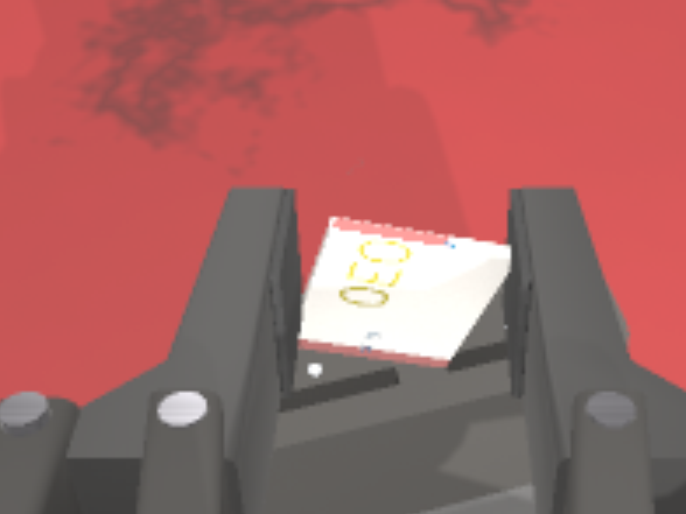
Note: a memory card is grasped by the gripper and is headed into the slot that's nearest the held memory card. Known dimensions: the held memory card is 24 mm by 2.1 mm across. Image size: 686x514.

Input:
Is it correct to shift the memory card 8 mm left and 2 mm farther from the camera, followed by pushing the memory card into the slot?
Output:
No. Tilt the memory card's tail end 14° left and 8° farther from the camera, pivoting on its lower end. Twist it 16° counterclockwise, as seen from its tail end. Then make that move, and guide it straight in.

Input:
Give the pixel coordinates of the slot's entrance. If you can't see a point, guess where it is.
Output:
(321, 393)

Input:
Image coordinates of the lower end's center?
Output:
(367, 351)

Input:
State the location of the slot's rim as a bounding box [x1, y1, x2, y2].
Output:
[241, 366, 400, 421]

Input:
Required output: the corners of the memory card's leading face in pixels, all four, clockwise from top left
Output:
(289, 334), (444, 356), (444, 368), (287, 347)

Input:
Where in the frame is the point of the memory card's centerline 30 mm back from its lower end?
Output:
(421, 246)

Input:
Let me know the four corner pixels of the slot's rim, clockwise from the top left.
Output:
(241, 402), (394, 366), (400, 384), (245, 421)

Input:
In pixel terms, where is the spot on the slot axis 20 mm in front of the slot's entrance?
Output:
(311, 321)

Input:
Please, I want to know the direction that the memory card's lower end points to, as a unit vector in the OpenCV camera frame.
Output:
[-0.27, 0.49, 0.83]

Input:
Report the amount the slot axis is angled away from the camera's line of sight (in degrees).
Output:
32°

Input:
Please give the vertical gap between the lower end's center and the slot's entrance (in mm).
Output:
14 mm

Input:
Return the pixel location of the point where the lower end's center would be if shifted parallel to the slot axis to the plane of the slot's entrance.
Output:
(370, 399)

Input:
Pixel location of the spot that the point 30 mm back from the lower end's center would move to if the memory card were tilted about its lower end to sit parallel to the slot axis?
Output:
(359, 220)
